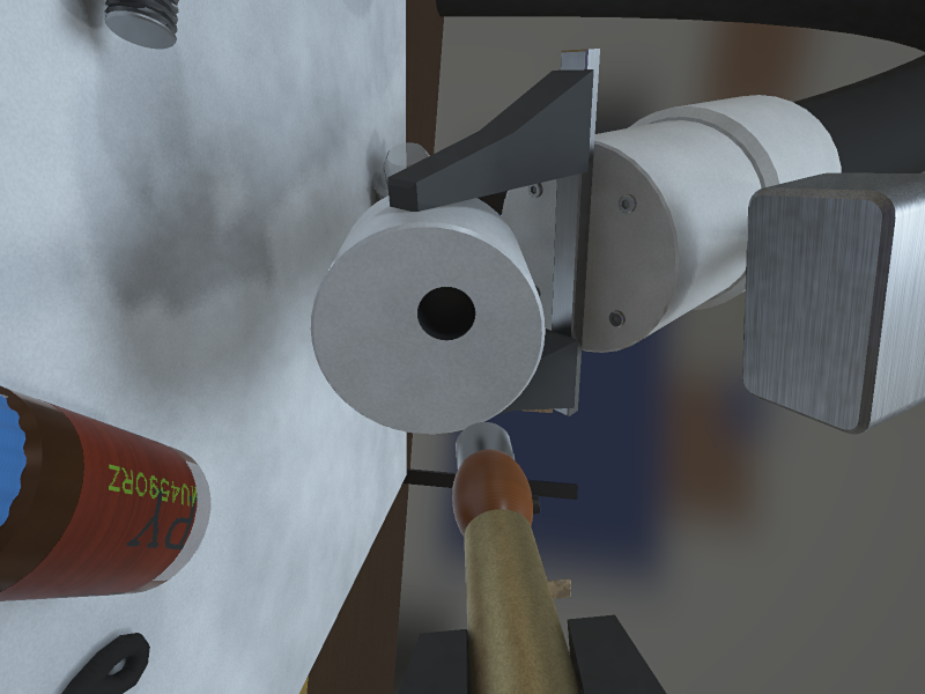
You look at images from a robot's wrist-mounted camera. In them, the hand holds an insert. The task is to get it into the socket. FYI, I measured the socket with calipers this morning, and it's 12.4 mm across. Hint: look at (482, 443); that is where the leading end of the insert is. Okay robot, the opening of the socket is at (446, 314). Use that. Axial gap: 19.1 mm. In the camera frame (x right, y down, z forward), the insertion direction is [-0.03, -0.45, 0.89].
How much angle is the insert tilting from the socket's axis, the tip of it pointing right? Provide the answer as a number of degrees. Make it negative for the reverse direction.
-2
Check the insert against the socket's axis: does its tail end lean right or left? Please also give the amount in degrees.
Right, 2°
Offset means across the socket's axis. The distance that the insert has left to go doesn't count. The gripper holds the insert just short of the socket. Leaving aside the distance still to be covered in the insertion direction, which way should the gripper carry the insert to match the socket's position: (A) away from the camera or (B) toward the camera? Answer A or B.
B
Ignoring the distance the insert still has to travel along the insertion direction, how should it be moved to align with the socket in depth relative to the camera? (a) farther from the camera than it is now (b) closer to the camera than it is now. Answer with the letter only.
b
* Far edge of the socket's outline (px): (448, 340)
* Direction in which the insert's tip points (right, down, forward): [-0.07, -0.44, 0.89]
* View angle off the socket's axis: 23°
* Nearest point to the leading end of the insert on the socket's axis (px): (446, 355)
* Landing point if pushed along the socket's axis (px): (477, 393)
